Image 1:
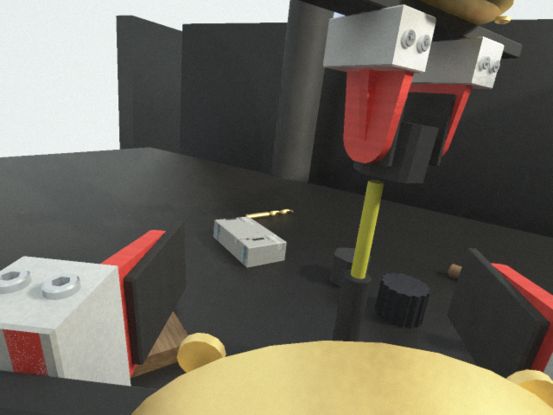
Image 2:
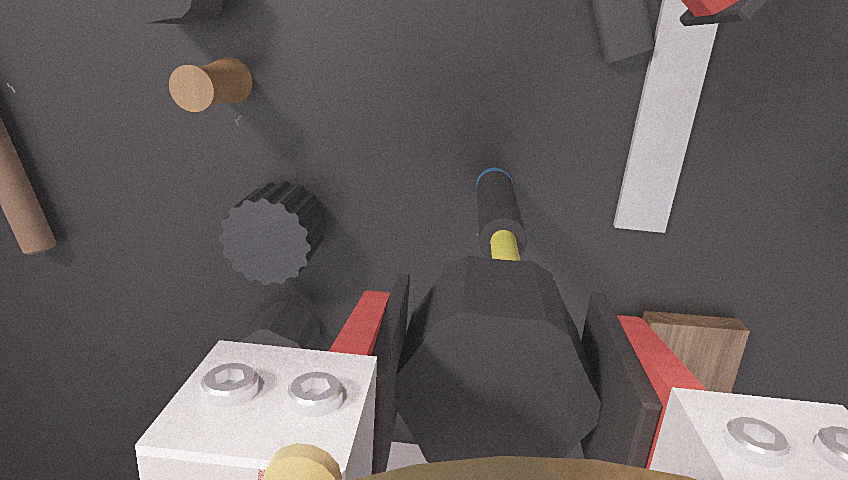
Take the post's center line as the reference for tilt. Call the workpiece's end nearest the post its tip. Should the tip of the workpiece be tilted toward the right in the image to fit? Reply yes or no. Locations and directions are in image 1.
yes
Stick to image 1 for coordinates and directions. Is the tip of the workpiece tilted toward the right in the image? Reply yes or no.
no
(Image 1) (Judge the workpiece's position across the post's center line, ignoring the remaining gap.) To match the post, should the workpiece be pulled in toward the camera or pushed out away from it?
Pulled in
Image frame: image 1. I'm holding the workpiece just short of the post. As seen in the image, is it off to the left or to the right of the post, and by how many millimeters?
To the right, 3.9 mm
